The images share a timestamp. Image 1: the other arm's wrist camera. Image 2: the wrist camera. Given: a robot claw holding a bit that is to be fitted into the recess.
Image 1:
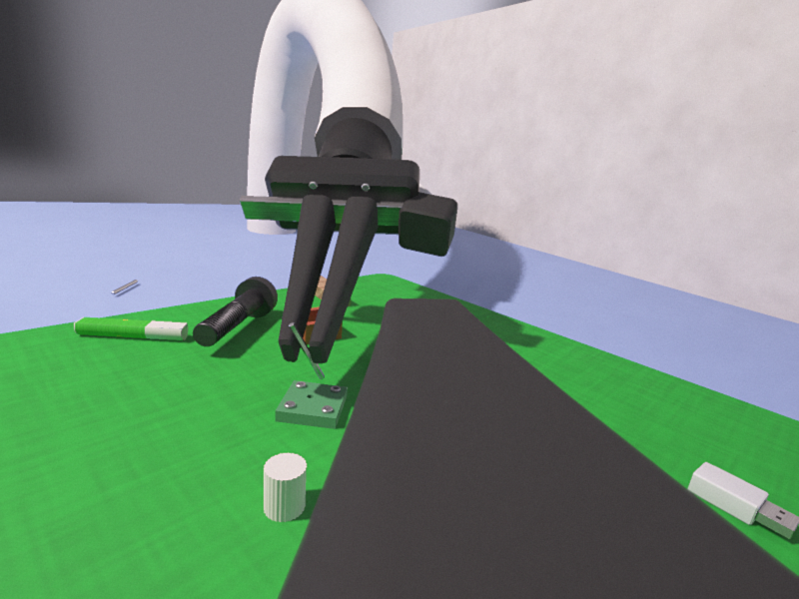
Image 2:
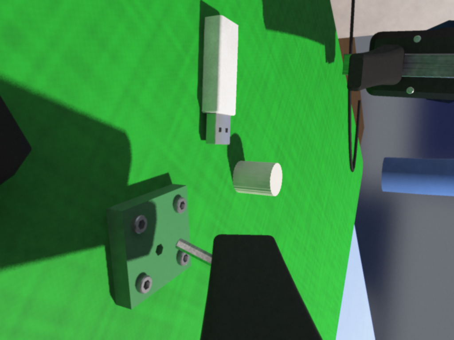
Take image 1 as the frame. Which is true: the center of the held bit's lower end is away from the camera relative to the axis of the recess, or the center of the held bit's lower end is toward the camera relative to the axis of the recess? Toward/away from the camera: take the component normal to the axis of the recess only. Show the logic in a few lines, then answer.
Image 1: tip at [322, 377], recess at [310, 396]
Image 2: tip at [177, 242], recess at [159, 249]
Let g be the gap along the axis, d the offset away from image 1's camera, and s the offset to the right in image 1
s ≈ 5.8 mm
In image 1 it looks 9.5 mm out along the axis: 0.86 g + 0.51 d - 0.01 s = 9.5
In image 2 it looks 4.7 mm out along the axis: 0.8 g - 0.45 d - 0.39 s = 4.7
Solving: g = 9.9 mm, d = 2.1 mm
Answer: Away

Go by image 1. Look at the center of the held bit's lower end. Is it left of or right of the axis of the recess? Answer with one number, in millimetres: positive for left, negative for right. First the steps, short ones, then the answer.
Tip at [322, 377], recess at [310, 396]
Gap along the axis ≈ 9.8 mm
Pushed straight in, it lands at [321, 394]
Its miss has a component of 11.2 px right
Scale that way ≈ 1.94 px/mm
Offset = 11.2 / 1.94 = 5.8 mm
Answer: -5.8

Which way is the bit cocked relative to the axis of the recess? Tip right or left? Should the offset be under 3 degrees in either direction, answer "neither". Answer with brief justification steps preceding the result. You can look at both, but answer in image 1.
Tip at [322, 377]
30 mm back along its center line: [296, 333]
If it were straight, that would be at [325, 324]
The difference has a component of 28.4 px left
At about 2.06 px/mm, that's 28.4 / 2.06 = 13.8 mm
Its tail end leans asin(13.8 / 30) = 27° that way, so its tip points right
Answer: Right

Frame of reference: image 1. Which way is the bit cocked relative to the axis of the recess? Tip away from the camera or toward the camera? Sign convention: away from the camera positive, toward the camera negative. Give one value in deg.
8

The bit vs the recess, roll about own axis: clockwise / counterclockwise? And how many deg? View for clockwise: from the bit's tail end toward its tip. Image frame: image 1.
Can't tell exactly from this view: probably between 23 degrees clockwise and 5 degrees counterclockwise. A closer look or another angle would help.
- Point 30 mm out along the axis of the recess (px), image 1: [312, 343]
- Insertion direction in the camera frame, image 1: [-0.10, 0.95, 0.31]
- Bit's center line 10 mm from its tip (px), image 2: [207, 258]
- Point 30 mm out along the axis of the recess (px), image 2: [244, 267]
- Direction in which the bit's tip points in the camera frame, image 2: [-0.89, -0.43, 0.14]
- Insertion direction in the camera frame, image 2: [-0.88, -0.07, 0.47]
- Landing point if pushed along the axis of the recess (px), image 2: [151, 237]

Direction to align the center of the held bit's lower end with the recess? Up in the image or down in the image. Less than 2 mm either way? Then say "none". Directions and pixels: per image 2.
Down

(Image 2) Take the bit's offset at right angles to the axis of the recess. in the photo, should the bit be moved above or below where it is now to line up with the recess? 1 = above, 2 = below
2
